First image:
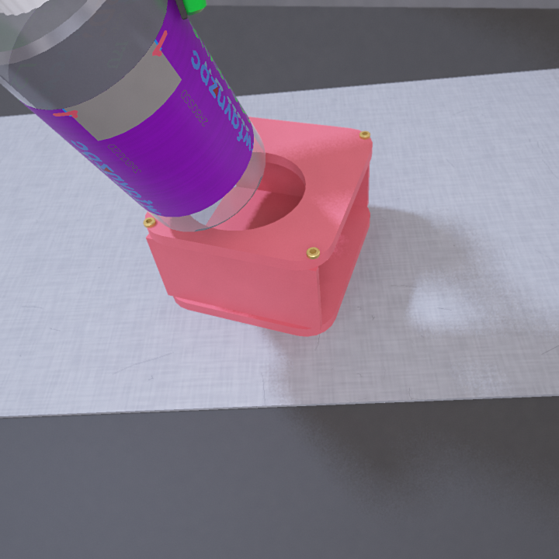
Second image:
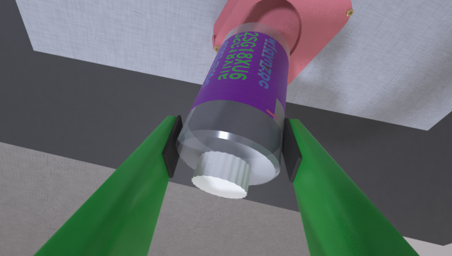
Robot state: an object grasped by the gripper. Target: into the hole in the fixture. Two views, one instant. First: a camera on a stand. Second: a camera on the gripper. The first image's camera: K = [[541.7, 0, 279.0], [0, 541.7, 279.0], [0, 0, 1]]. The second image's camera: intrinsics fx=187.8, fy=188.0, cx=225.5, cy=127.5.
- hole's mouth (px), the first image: (244, 188)
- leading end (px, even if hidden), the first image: (205, 174)
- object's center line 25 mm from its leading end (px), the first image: (175, 138)
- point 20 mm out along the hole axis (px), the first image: (237, 150)
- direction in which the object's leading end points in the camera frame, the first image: [0.33, 0.37, 0.87]
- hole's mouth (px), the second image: (268, 37)
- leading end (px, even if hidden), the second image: (254, 56)
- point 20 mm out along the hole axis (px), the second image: (275, 44)
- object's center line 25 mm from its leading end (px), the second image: (248, 76)
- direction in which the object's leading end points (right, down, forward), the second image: [0.24, -0.79, 0.57]
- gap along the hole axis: 18.5 mm
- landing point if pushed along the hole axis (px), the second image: (249, 48)
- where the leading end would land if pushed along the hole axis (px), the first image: (214, 209)
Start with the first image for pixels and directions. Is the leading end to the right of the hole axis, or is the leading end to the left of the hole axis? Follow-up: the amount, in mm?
left, 14.7 mm
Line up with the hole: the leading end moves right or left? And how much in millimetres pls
right, 14.7 mm
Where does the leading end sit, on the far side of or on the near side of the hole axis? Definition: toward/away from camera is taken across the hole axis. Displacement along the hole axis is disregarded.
near side
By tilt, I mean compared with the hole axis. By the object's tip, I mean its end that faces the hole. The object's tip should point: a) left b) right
a
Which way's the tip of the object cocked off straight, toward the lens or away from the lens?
Away
